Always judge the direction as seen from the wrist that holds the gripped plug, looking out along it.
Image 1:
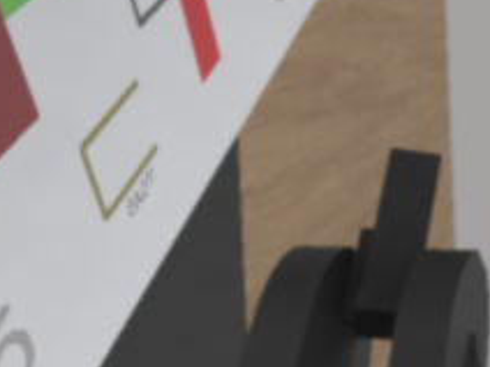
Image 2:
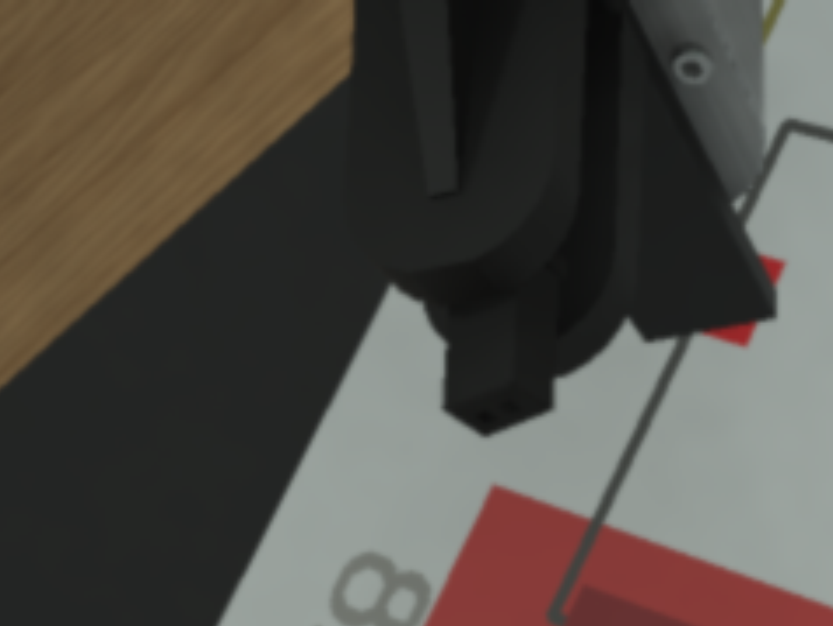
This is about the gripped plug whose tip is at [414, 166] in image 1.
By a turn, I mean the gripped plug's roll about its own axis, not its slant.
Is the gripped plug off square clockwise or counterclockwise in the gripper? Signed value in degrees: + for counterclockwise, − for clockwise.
-14.9
